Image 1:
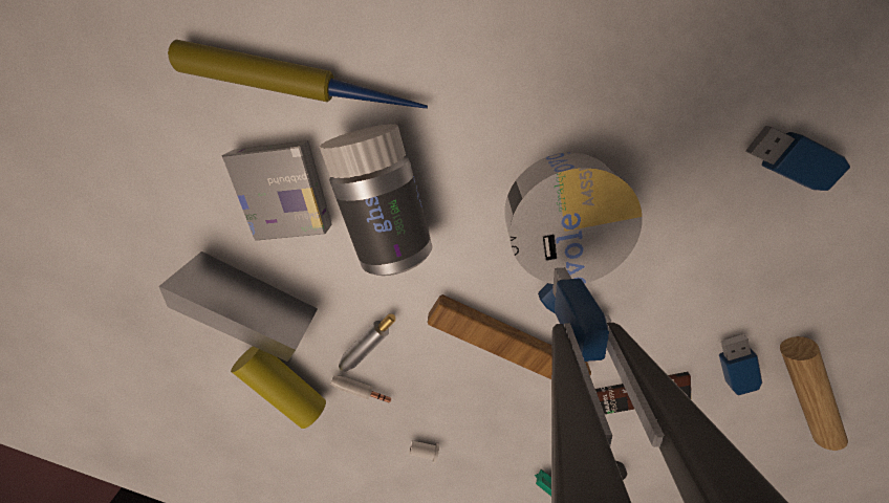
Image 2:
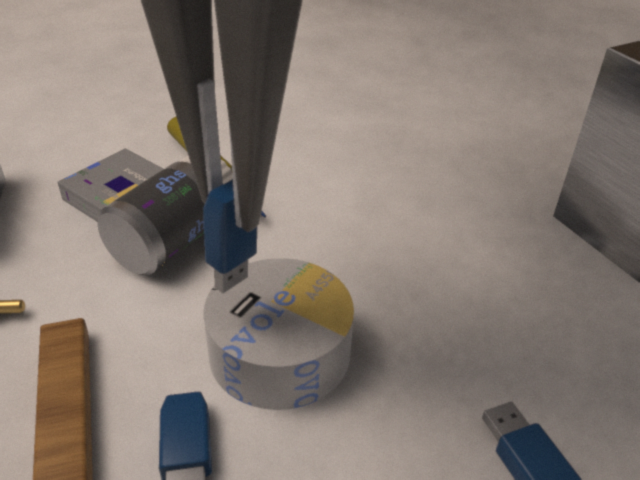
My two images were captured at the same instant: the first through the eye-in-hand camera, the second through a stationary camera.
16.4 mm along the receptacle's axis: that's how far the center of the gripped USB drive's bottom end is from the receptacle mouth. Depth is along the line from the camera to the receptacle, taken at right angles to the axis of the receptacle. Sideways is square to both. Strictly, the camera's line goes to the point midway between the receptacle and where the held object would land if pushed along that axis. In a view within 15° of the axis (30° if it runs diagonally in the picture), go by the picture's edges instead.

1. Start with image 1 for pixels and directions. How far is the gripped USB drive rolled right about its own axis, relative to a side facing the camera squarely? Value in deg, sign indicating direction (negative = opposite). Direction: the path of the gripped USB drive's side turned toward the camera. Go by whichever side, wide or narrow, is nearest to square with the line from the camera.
27
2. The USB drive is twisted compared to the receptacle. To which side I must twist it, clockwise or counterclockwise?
Counterclockwise
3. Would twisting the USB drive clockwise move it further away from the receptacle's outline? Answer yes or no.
Yes
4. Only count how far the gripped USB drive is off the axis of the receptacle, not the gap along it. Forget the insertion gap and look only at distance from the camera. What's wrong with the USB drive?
Too far from the camera.
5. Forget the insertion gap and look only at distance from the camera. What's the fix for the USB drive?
Move it toward the camera.
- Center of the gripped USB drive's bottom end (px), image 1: (558, 280)
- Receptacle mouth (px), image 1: (549, 247)
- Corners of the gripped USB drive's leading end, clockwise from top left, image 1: (554, 267), (565, 267), (563, 291), (552, 292)
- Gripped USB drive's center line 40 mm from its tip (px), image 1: (594, 344)
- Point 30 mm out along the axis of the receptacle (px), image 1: (565, 284)
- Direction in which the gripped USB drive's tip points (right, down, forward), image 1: [-0.03, -0.46, 0.89]
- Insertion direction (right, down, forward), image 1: [0.04, -0.47, 0.88]
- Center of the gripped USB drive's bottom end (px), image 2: (231, 282)
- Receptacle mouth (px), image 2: (245, 304)
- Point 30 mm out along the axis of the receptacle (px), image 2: (241, 242)
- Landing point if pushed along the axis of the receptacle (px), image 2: (234, 315)
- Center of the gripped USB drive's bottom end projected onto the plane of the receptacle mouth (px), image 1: (550, 260)
